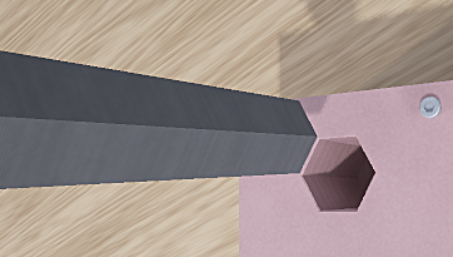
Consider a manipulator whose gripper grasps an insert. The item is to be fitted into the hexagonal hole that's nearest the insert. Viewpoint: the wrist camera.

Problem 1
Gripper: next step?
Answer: Tilt the insert's back end 3 degrees up in the image, pivoting on its tip. Twist it 2 degrees counterclockwise, as seen from its back end. Shift the insert 7 mm down in the image and 3 mm toward the camera. Then guide it straight in.
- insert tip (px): (282, 137)
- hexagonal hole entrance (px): (337, 173)
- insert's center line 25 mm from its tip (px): (196, 133)
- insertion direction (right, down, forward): [0.46, 0.05, 0.88]
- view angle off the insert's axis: 34 degrees
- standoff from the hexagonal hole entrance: 19 mm
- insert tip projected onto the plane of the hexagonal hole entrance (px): (328, 144)
